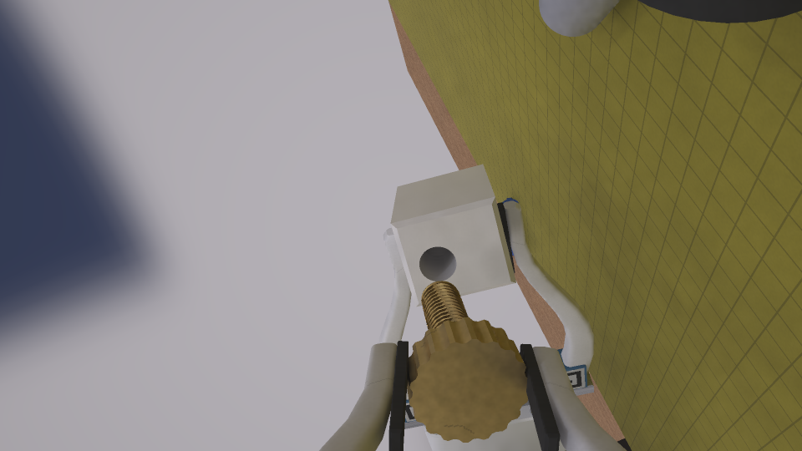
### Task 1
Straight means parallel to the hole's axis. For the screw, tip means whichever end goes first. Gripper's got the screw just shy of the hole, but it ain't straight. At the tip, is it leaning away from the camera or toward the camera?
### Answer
Toward
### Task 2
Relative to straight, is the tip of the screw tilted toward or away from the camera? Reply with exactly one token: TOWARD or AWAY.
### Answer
TOWARD
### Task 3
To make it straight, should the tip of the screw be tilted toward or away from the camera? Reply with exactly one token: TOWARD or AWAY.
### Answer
AWAY
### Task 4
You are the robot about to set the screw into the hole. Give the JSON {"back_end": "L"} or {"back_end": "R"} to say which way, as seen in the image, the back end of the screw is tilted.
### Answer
{"back_end": "R"}
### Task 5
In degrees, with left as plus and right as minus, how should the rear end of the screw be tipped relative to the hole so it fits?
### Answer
+7.2°
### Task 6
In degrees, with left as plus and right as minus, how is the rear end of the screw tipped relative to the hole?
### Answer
-7.2°
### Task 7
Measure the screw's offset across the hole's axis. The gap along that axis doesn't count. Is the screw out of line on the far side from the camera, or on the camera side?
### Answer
On the camera side, 2.4 mm.
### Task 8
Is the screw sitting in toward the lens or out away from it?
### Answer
in
